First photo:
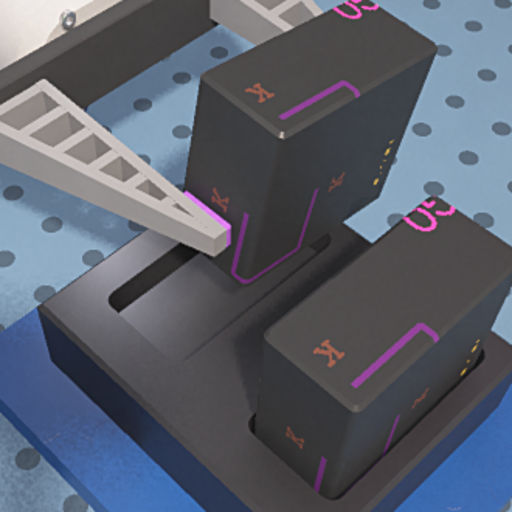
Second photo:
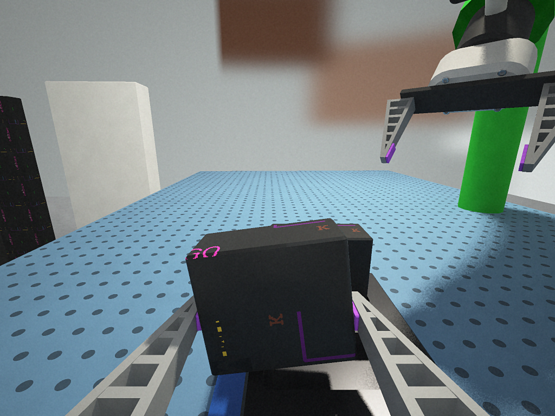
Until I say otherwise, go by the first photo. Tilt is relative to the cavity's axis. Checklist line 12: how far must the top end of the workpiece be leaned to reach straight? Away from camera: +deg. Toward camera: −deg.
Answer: -4°
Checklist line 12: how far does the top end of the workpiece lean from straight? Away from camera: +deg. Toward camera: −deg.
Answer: 4°
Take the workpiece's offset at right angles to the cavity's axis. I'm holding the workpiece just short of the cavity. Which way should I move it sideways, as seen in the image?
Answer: Left.
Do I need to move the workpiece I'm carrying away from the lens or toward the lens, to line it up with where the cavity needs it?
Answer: I need to move it toward the lens.
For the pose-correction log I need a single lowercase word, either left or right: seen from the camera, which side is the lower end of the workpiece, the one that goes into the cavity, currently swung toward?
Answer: left
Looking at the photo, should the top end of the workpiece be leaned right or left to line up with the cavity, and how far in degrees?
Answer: Left, 7°
